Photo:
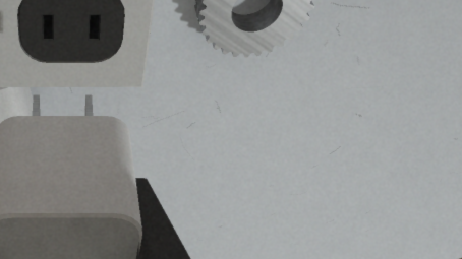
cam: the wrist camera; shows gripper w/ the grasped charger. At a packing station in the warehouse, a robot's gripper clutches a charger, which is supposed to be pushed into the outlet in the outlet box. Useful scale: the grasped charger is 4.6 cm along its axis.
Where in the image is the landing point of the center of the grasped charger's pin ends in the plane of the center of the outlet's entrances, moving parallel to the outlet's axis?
(62, 41)

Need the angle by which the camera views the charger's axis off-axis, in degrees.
38

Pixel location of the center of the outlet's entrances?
(71, 27)

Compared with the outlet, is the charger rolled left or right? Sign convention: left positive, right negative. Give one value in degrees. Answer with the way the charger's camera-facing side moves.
0

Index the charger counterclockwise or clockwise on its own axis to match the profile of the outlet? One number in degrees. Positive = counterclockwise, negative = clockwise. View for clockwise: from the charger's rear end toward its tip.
0

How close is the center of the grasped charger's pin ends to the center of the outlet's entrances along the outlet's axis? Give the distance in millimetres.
27.5 mm

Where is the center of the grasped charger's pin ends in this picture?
(62, 104)

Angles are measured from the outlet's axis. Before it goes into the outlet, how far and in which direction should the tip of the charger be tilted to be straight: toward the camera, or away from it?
2° toward the camera

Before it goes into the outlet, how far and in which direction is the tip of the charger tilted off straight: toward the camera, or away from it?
2° away from the camera

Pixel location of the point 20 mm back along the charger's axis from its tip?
(62, 159)

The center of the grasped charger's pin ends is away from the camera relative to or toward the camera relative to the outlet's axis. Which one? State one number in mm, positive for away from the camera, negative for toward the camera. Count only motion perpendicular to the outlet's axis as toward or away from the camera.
4.2

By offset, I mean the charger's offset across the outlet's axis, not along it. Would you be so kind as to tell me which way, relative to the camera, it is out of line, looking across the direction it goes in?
Away from the camera
